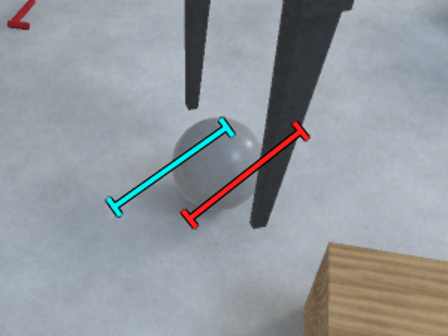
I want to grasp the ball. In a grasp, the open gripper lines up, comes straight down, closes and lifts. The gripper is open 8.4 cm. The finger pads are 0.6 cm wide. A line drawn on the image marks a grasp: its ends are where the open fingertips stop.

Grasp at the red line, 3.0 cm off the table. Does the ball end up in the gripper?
No.
